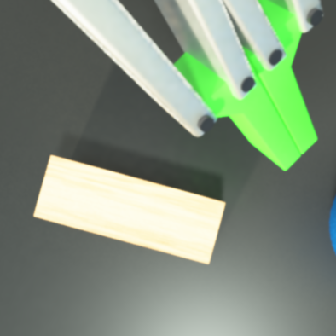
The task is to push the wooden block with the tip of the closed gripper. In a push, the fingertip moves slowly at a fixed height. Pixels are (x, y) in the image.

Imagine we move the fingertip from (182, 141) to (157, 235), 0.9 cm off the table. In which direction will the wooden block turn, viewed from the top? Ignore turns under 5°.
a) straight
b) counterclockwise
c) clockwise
c
